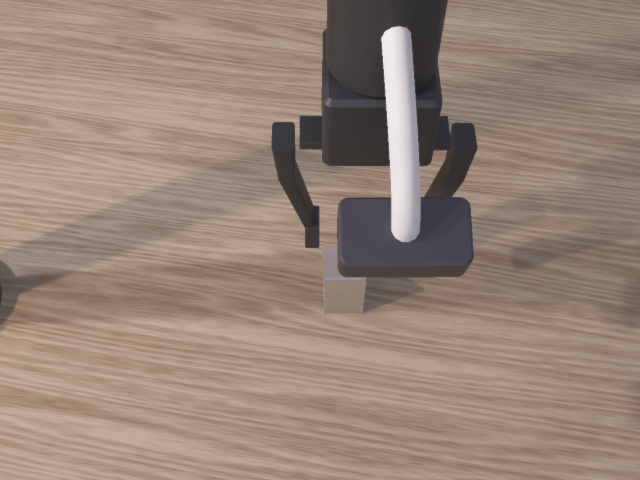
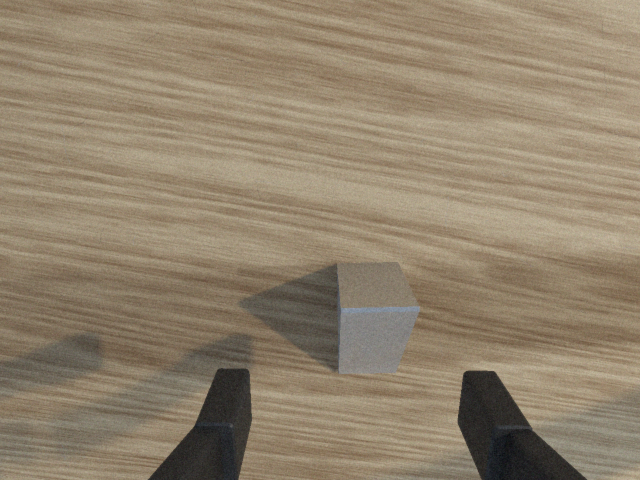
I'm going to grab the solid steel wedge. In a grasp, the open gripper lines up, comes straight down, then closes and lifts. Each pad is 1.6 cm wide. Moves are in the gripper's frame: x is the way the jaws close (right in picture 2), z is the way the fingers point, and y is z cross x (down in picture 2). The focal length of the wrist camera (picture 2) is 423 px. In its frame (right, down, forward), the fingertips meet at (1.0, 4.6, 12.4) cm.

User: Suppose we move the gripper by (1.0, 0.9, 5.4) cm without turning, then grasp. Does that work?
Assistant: Yes.

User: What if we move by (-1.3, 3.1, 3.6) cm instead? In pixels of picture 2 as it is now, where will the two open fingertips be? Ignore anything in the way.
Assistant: (237, 402) and (391, 403)
